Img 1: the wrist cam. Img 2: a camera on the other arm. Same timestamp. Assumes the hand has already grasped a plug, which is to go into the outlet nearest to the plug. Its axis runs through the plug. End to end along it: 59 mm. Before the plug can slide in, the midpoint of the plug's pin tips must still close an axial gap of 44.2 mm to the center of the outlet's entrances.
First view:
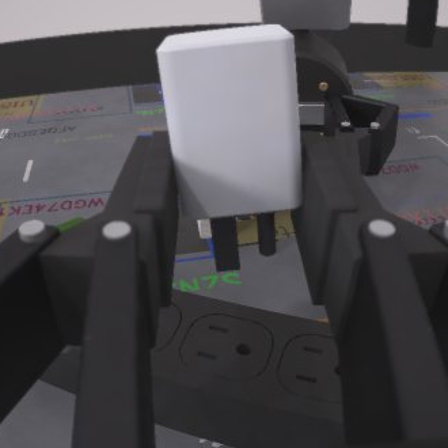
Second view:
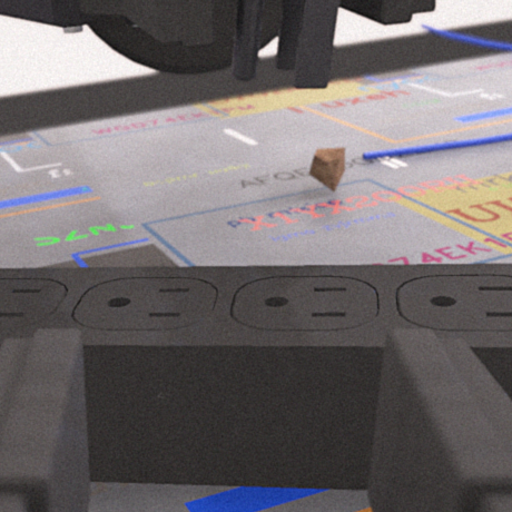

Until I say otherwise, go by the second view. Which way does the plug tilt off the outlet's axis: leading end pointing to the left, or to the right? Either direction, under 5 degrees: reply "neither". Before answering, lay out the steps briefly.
Leading end at (274, 78)
10 mm back along its center line: (280, 22)
If it were straight, that would be at (272, 21)
The difference has a component of 7.4 px to the right
At about 5.52 px/mm, that's 7.4 / 5.52 = 1.3 mm
Its upper end leans asin(1.3 / 10) = 7° that way, so its leading end points to the left
=> left
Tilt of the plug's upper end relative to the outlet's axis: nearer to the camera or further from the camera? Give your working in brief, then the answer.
Leading end at (274, 78)
10 mm back along its center line: (280, 22)
If it were straight, that would be at (272, 21)
The difference has a component of 0.5 px nearer to the camera
At about 0.83 px/mm, that's 0.5 / 0.83 = 0.6 mm
Its upper end leans asin(0.6 / 10) = 3° that way, so its leading end points further from the camera
=> nearer
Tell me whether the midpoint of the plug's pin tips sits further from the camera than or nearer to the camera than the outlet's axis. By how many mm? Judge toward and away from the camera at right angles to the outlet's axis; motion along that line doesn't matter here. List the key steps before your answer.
The second view: leading end at (274, 78), outlet at (304, 301)
The first view: leading end at (246, 254), outlet at (227, 345)
Let g be the gap along the axis, d the offset away from the second view's camera, and s the offset to the right in the second view
s ≈ -5.5 mm
In the second view it looks 41.9 mm out along the axis: 0.91 g + 0.41 d + 0.01 s = 41.9
In the first view it looks 24.8 mm out along the axis: 0.64 g - 0.75 d + 0.17 s = 24.8
Solving: g = 44.5 mm, d = 3.6 mm
=> further, 3.6 mm
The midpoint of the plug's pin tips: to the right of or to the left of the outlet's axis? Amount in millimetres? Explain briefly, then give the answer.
Leading end at (274, 78), outlet at (304, 301)
Gap along the axis ≈ 44.2 mm
Pushed straight in, it lands at (278, 295)
Its miss has a component of 26.1 px to the left
Scale that way ≈ 4.78 px/mm
Offset = 26.1 / 4.78 = 5.5 mm
=> left, 5.5 mm
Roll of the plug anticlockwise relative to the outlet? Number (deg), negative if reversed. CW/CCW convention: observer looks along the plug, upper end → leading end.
19
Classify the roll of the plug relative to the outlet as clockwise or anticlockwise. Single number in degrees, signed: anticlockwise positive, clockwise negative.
19
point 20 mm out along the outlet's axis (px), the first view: (228, 304)
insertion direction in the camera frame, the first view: [0.00, 0.87, 0.49]
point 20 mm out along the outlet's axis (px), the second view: (304, 208)
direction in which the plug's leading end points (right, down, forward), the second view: [-0.05, 0.82, 0.58]
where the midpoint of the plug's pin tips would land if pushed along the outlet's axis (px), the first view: (240, 356)
